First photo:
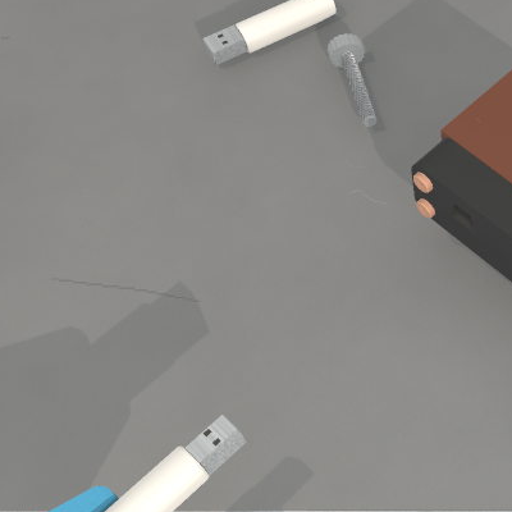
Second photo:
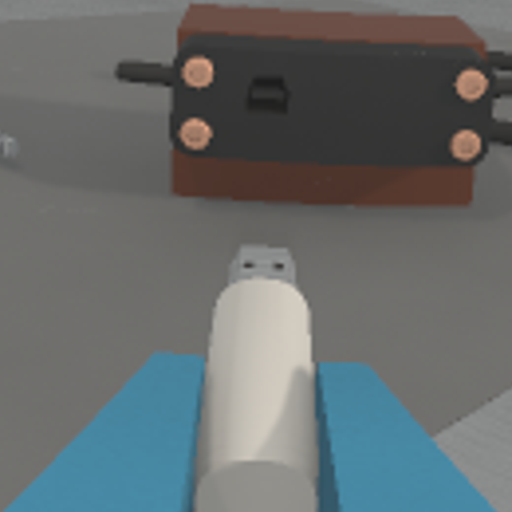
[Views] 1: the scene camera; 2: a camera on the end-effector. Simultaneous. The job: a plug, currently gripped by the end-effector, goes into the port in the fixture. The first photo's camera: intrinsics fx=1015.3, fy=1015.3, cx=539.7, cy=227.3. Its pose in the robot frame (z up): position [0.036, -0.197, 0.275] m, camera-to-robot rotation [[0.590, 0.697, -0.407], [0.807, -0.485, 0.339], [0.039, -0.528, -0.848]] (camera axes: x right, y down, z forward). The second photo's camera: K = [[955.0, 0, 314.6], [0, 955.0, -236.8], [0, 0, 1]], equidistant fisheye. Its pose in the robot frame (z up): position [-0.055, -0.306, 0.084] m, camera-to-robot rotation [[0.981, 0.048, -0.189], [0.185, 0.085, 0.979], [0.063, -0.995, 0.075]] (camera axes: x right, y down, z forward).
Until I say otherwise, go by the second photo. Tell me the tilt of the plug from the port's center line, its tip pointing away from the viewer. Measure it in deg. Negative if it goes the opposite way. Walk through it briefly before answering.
Tip at (263, 271)
30 mm back along its center line: (258, 401)
If it were straight, that would be at (259, 402)
The difference has a component of 1.0 px toward the viewer
At about 8.1 px/mm, that's 1.0 / 8.1 = 0.1 mm
Its rear end leans asin(0.1 / 30) = 0° that way
So: 0

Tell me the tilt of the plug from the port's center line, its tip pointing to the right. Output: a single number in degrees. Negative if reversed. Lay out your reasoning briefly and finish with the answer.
Tip at (263, 271)
30 mm back along its center line: (258, 401)
If it were straight, that would be at (259, 402)
The difference has a component of 1.1 px to the left
At about 10.55 px/mm, that's 1.1 / 10.55 = 0.1 mm
Its rear end leans asin(0.1 / 30) = 0° that way
So: 0

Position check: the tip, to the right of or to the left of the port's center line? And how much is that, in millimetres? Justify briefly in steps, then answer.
Tip at (263, 271), port at (268, 94)
Gap along the axis ≈ 83.8 mm
Pushed straight in, it lands at (267, 95)
Its miss has a component of 0.0 px to the left
Scale that way ≈ 4.82 px/mm
Offset = 0.0 / 4.82 = 0.0 mm
So: 0.0 mm
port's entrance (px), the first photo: (462, 217)
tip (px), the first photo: (233, 426)
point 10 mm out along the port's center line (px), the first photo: (438, 239)
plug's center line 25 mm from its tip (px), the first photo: (151, 499)
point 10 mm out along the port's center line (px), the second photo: (267, 108)
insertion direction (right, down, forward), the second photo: [-0.04, 0.07, 1.00]
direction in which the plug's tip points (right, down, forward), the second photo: [-0.04, 0.08, 1.00]
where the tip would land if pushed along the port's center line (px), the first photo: (462, 217)

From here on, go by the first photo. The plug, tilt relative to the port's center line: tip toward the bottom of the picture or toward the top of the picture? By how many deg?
0°

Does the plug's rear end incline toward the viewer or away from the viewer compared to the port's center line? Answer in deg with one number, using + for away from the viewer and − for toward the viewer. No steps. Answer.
0
